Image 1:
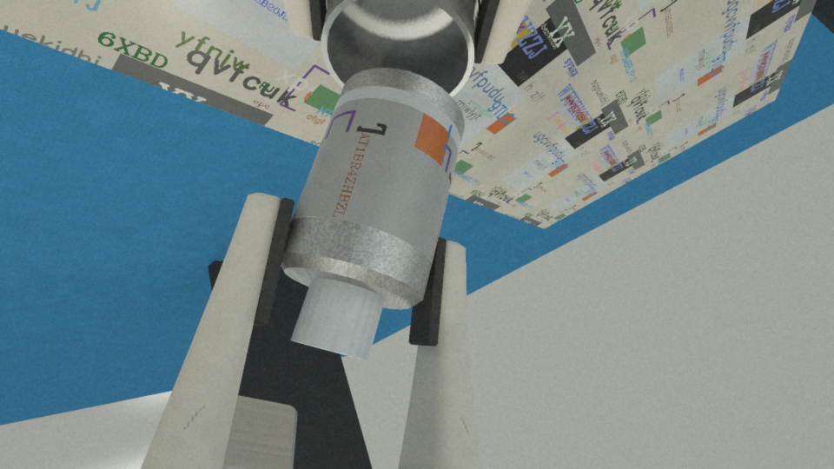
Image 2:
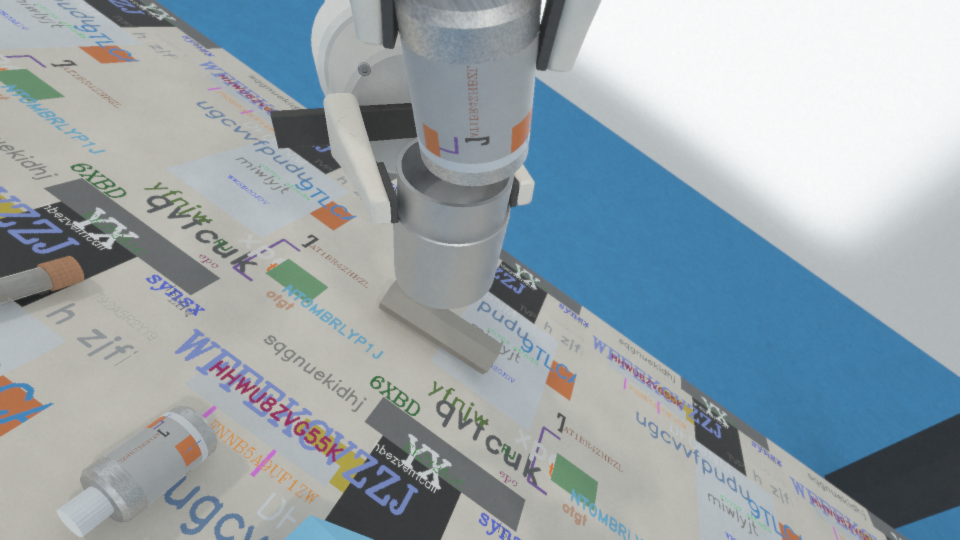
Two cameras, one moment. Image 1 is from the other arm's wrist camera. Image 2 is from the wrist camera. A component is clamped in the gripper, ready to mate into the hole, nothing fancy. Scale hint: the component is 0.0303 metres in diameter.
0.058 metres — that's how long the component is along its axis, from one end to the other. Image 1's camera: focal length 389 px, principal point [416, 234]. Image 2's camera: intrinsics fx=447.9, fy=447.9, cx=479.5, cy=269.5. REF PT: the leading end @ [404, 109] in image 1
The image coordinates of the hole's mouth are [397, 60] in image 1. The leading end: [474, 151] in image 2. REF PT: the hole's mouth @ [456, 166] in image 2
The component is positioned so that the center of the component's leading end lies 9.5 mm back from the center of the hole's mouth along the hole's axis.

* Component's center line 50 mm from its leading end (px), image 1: [341, 312]
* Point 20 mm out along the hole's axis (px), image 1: [391, 128]
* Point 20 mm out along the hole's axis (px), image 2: [462, 107]
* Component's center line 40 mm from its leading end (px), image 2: [468, 5]
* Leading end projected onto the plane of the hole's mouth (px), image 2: [470, 177]
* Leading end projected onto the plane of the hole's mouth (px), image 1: [407, 79]
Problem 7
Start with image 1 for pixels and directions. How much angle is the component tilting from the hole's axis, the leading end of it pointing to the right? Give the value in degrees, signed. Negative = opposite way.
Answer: 10
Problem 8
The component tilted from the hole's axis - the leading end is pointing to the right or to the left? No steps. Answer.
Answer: Right
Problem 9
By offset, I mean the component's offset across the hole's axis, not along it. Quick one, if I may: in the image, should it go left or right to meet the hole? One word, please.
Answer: left
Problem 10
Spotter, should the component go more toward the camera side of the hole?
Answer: Yes
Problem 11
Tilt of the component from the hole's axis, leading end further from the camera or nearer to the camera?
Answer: Nearer
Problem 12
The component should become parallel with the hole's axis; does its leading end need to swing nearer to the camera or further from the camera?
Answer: Further
